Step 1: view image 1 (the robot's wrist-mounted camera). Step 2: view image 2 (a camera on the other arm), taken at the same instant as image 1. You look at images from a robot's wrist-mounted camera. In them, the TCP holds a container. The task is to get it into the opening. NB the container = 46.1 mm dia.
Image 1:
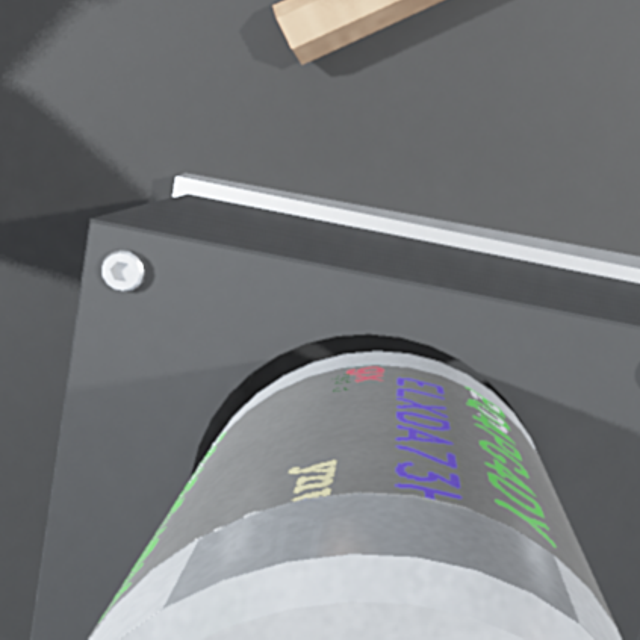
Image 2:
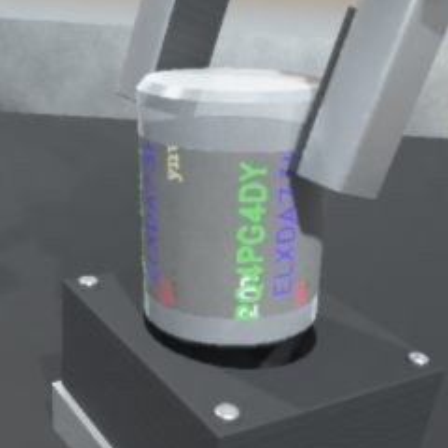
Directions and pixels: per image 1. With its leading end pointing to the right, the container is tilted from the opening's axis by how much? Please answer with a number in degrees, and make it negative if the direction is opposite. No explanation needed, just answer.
-5
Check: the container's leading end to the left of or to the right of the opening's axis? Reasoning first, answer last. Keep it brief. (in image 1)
Leading end at (375, 519), opening at (367, 505)
Gap along the axis ≈ 2.4 mm
Pushed straight in, it lands at (377, 511)
Its miss has a component of 11.5 px to the right
Scale that way ≈ 7.45 px/mm
Offset = 11.5 / 7.45 = 1.5 mm
=> right
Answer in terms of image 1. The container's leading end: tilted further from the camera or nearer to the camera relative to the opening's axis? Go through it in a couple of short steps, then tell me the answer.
If it were straight, the container would be seen about 27° from end-on
It's seen about 24° from end-on
Its back end leans 27 - 24 = 3° nearer to the camera, so its leading end points further from the camera
=> further
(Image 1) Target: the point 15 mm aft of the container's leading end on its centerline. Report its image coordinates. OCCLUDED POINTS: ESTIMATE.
(371, 575)
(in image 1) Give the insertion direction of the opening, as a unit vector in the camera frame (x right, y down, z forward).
[-0.03, -0.14, 0.99]
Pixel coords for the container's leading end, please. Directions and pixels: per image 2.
(230, 313)
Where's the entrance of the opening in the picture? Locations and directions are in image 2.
(230, 323)
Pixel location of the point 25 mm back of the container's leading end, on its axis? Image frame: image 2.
(232, 223)
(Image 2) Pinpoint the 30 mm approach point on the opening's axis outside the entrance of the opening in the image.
(245, 217)
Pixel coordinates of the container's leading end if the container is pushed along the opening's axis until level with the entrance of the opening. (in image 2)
(229, 321)
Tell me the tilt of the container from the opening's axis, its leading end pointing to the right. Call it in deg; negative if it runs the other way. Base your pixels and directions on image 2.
6
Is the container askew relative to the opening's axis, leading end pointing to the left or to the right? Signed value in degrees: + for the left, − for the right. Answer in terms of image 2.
-6
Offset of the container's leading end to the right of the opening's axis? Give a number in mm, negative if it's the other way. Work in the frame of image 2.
-0.5
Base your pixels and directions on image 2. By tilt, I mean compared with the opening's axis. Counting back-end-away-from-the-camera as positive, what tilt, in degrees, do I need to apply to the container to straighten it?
-2 degrees
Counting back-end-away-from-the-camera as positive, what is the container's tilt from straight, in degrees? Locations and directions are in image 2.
2 degrees
